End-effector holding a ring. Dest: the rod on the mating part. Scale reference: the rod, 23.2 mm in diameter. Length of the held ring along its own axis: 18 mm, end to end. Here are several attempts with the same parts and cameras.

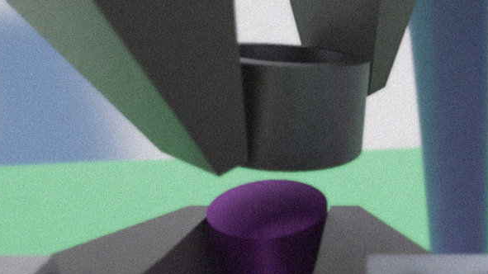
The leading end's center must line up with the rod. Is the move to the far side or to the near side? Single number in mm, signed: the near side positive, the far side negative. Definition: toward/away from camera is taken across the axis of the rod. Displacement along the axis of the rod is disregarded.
8

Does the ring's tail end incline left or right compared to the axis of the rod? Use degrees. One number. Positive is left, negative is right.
-6

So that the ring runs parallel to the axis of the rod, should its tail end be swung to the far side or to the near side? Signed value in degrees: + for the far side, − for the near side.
-4
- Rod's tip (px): (268, 205)

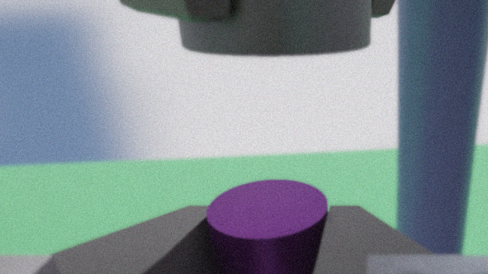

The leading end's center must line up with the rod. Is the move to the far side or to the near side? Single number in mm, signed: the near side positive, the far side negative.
5

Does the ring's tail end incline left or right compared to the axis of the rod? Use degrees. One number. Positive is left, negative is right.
-1

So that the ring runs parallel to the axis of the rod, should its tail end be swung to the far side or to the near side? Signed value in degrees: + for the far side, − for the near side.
-5
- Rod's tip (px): (268, 205)
